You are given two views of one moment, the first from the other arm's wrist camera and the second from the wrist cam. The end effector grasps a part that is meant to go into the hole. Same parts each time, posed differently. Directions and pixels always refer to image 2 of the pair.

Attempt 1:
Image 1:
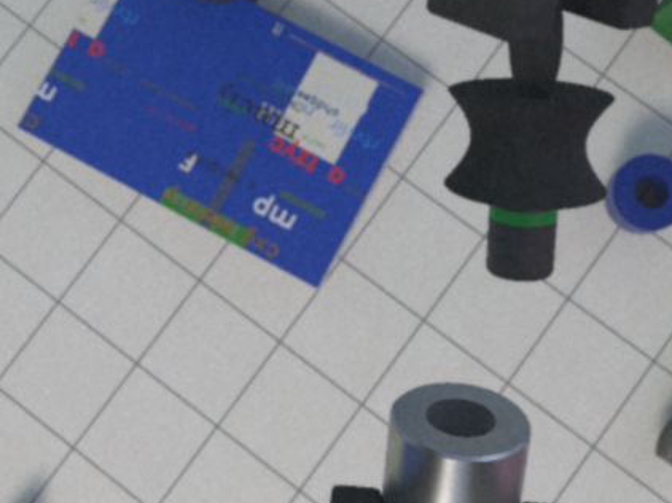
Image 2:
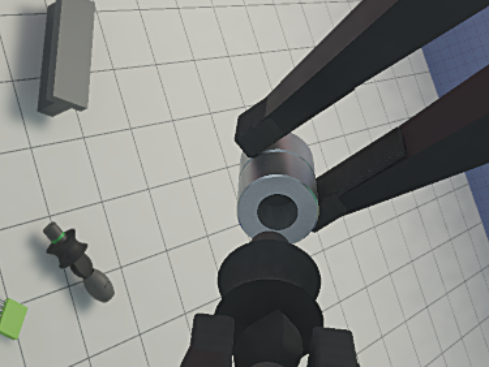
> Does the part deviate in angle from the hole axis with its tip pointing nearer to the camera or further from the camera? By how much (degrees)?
Nearer, 5°
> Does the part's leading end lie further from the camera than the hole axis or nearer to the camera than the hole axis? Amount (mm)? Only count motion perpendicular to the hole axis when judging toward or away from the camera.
Nearer, 4.4 mm
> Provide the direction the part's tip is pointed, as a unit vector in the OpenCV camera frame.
[0.03, -0.41, 0.91]
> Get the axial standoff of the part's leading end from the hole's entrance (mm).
20.8 mm

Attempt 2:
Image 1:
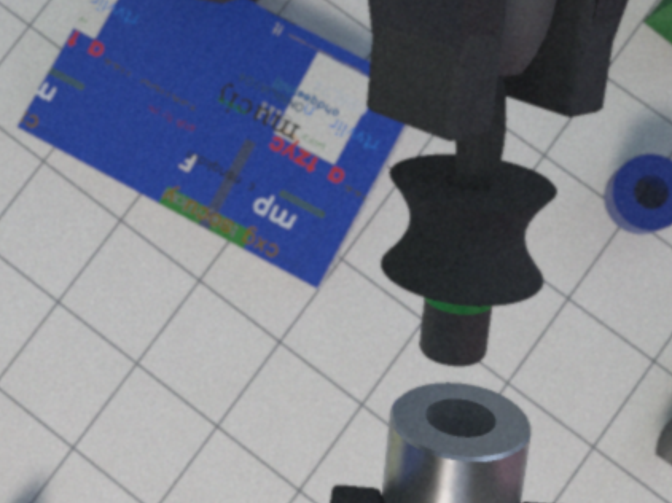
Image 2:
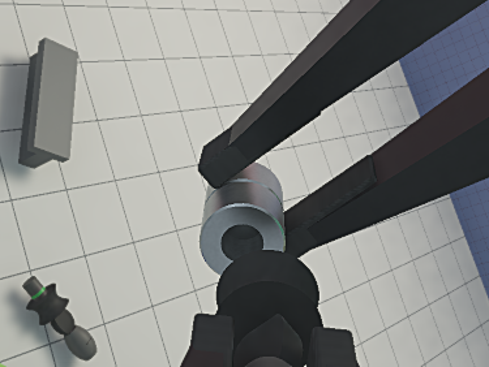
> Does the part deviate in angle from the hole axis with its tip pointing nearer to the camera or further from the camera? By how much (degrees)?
0°
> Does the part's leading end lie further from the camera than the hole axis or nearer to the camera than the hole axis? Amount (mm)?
Nearer, 1.1 mm
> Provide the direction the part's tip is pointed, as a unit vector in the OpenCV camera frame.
[0.02, -0.27, 0.96]
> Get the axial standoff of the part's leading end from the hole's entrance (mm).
11.4 mm

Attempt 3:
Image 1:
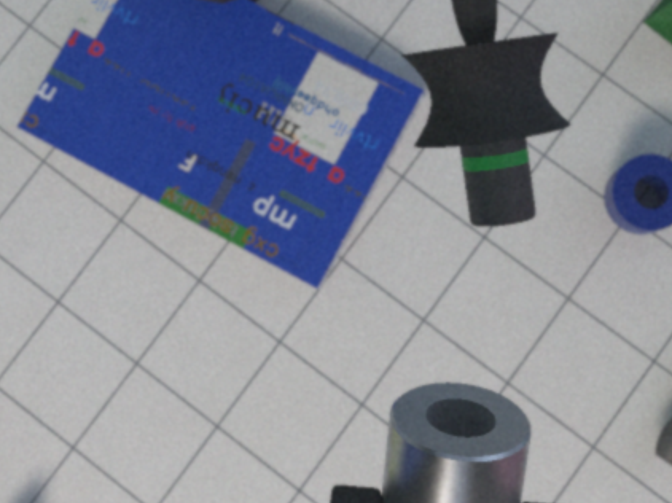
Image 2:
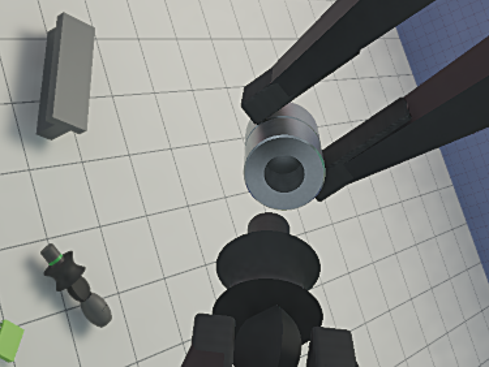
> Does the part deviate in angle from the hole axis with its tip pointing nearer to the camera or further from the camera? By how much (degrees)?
Nearer, 18°
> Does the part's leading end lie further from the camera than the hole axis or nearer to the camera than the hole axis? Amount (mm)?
Nearer, 0.4 mm
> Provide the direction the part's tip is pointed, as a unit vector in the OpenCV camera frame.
[0.03, -0.55, 0.83]
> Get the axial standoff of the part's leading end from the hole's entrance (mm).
25.3 mm

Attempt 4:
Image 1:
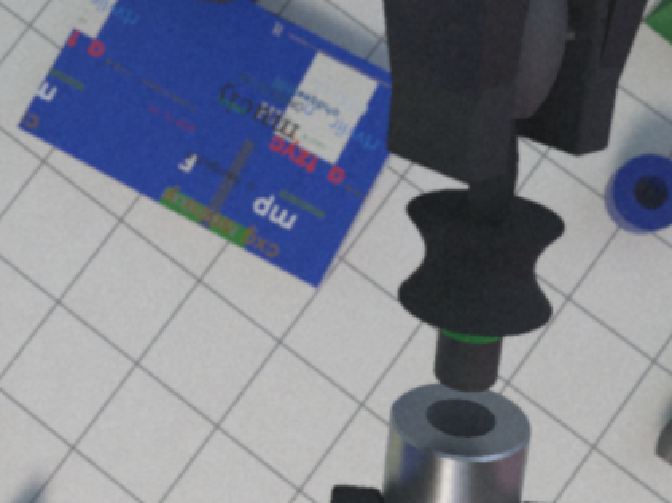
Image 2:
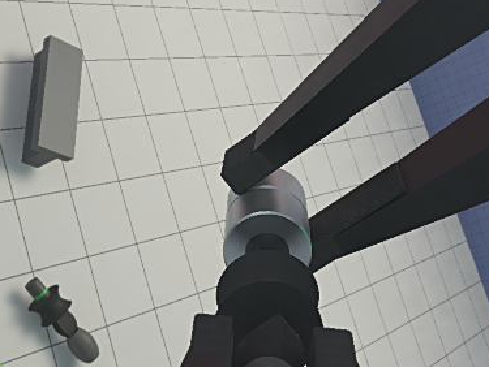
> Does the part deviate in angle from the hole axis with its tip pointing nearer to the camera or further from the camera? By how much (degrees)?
0°
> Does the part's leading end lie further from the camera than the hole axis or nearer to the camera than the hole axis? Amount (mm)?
Further, 0.1 mm
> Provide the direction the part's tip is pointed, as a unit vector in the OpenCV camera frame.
[0.02, -0.27, 0.96]
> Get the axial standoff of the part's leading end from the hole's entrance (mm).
5.6 mm

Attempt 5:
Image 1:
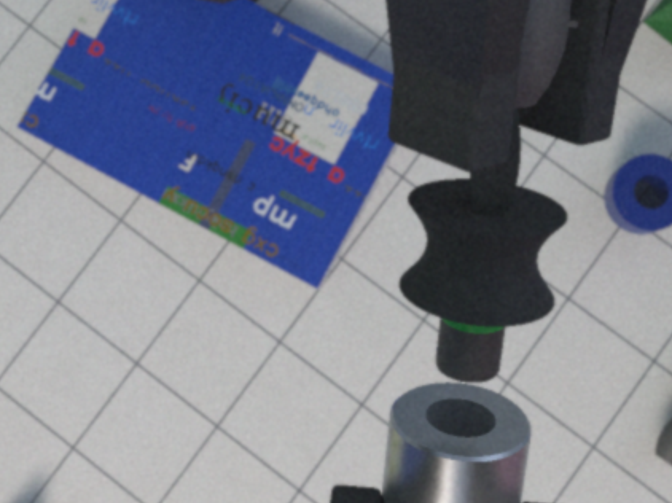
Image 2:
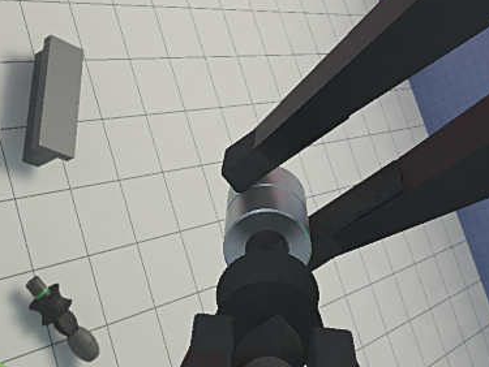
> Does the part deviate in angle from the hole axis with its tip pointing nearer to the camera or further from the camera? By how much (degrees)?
0°
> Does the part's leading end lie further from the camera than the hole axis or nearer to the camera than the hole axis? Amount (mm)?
0.0 mm
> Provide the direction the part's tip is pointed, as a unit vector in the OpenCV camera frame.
[0.02, -0.27, 0.96]
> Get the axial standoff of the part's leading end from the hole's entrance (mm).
7.0 mm

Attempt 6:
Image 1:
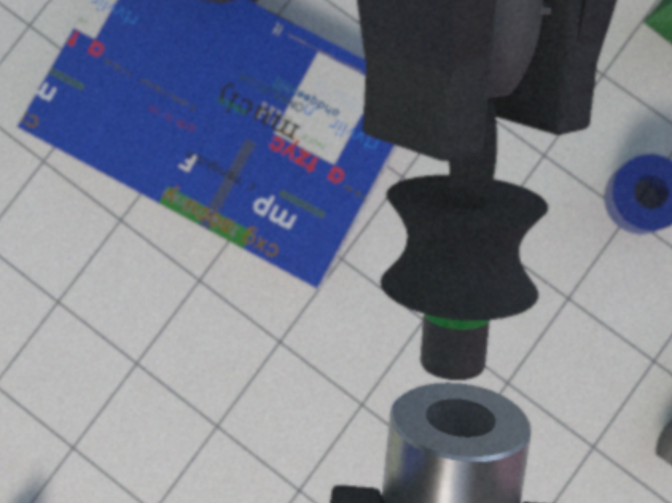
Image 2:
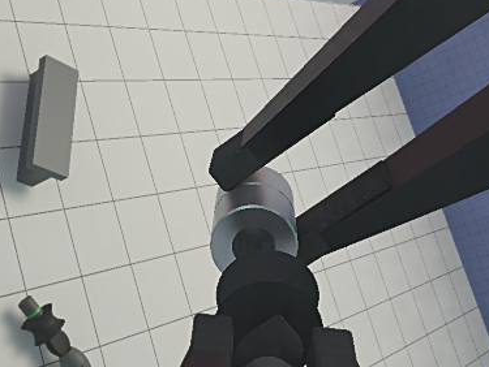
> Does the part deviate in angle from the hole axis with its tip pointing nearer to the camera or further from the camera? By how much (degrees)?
Nearer, 2°
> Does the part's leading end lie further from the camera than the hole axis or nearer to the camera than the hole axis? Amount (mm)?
Further, 0.4 mm
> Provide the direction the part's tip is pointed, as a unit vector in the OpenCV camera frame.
[0.02, -0.27, 0.96]
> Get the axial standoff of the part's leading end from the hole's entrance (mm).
8.0 mm
